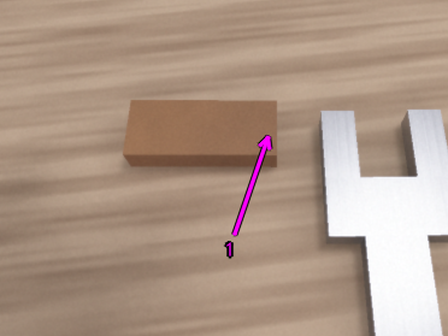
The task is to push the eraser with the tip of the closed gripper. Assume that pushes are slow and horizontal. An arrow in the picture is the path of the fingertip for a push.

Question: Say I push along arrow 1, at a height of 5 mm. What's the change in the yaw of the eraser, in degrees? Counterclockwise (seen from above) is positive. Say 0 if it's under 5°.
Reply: 22

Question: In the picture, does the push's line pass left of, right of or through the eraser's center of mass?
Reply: Right of it

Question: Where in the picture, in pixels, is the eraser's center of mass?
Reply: (203, 133)

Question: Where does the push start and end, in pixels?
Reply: From (234, 233) to (267, 137)
